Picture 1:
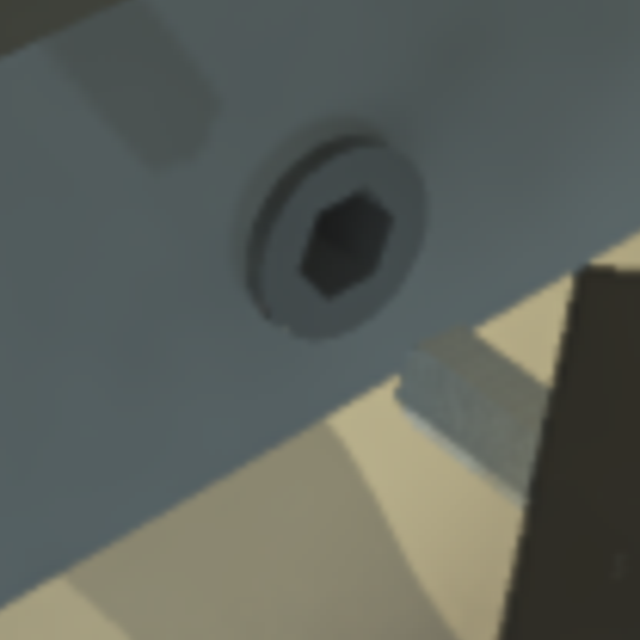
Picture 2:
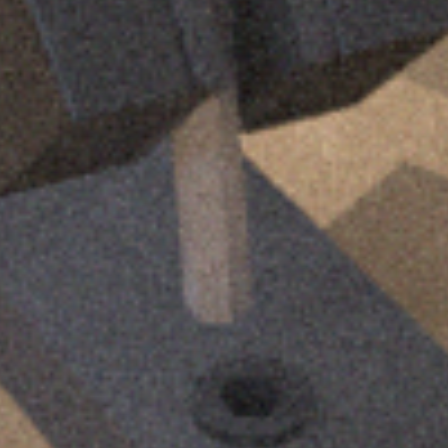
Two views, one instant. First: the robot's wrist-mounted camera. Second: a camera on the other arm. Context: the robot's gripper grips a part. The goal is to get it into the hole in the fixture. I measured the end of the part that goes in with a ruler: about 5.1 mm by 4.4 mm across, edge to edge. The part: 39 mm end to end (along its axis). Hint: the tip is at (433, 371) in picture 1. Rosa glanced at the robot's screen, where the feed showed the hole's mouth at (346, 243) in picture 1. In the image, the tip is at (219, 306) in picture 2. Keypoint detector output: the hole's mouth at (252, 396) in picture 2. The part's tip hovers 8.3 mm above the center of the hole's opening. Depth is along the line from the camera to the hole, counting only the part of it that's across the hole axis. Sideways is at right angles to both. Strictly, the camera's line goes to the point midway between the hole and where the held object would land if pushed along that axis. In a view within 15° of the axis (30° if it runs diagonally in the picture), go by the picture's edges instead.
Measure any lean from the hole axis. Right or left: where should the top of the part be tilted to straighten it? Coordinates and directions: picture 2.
right
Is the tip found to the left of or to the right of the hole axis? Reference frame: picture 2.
left
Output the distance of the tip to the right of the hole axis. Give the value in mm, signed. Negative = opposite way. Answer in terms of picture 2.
-3
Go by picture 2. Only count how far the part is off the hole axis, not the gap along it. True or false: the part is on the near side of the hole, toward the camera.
False
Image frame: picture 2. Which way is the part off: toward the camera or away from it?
Away from the camera, 1 mm.
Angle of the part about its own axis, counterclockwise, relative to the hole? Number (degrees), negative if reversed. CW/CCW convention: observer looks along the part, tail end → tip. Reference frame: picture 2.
-6
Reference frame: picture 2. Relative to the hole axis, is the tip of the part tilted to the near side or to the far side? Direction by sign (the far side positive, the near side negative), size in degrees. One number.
1
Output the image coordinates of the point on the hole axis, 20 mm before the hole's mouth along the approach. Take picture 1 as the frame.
(639, 436)
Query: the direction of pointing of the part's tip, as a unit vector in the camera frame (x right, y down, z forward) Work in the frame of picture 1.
[-0.68, -0.34, 0.65]
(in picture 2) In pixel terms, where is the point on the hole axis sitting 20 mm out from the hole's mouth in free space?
(251, 187)
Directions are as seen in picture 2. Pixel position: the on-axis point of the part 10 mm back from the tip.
(211, 203)
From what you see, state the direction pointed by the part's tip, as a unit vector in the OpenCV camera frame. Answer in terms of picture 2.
[0.09, 0.78, 0.62]
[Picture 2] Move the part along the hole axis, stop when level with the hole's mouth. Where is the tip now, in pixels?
(220, 390)
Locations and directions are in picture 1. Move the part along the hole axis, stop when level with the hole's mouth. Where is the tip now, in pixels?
(319, 294)
